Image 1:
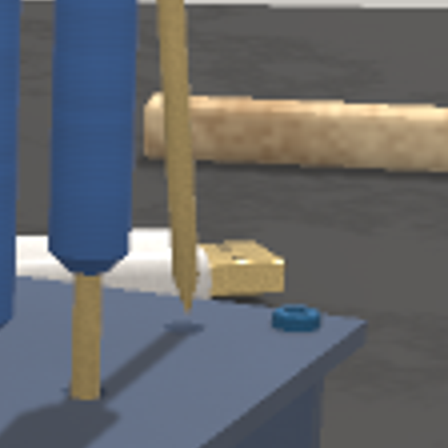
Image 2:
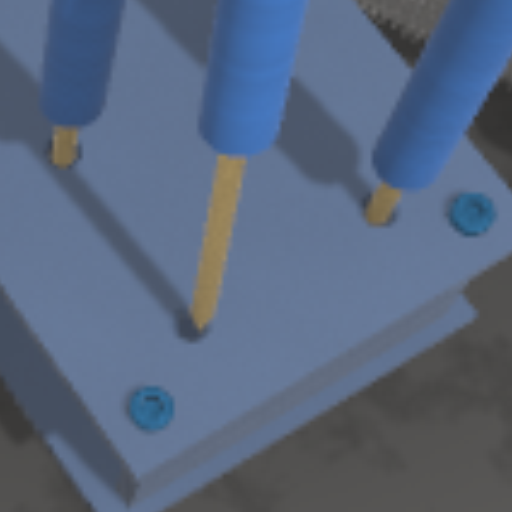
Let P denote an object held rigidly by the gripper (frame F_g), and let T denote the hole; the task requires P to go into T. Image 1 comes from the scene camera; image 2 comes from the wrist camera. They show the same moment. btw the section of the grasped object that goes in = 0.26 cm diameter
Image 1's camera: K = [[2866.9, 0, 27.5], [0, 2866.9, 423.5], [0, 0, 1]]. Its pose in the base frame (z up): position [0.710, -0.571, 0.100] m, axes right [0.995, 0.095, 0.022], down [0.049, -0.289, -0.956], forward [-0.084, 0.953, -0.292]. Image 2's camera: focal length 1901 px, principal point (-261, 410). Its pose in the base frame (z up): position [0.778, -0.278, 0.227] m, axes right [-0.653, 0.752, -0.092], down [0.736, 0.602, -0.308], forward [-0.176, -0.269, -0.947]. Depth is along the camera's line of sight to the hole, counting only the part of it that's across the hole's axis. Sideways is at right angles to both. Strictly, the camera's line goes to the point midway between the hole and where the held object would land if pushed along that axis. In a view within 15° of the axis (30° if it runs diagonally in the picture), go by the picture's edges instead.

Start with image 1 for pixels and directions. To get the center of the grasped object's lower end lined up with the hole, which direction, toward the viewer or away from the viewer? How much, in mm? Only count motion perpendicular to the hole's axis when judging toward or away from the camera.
1.2 mm toward

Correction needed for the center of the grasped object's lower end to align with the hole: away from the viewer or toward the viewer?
Toward

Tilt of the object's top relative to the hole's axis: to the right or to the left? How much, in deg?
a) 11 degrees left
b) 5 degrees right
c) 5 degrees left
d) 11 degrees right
c

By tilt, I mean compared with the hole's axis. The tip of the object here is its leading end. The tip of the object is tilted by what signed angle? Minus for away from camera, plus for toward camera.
-7°

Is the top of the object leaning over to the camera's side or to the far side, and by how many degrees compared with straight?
To the camera's side, 7 degrees.

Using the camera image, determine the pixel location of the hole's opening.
(184, 328)

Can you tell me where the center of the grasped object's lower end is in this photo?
(188, 312)

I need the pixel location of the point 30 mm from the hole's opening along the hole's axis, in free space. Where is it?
(196, 18)

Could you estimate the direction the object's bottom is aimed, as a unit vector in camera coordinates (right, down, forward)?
[0.07, 0.92, 0.40]

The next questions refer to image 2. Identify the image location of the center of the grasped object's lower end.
(199, 328)

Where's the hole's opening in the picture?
(190, 324)

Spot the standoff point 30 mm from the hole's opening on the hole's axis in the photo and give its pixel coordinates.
(233, 212)

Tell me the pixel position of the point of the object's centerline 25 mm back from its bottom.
(223, 205)

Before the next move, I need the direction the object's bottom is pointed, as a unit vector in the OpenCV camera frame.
[0.12, 0.44, 0.89]

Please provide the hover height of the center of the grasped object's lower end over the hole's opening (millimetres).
1.2

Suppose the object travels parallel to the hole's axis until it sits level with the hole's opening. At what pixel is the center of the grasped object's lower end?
(198, 332)

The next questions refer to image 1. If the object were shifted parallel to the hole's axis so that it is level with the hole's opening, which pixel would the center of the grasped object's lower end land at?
(187, 325)

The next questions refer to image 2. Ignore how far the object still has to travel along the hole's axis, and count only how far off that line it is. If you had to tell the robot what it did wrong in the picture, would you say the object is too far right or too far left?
I'd say it's too far right.

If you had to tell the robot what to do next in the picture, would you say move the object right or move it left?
I'd say move it left.

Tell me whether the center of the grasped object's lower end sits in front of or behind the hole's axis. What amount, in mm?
0.6 mm in front

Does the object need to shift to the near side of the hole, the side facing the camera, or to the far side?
far
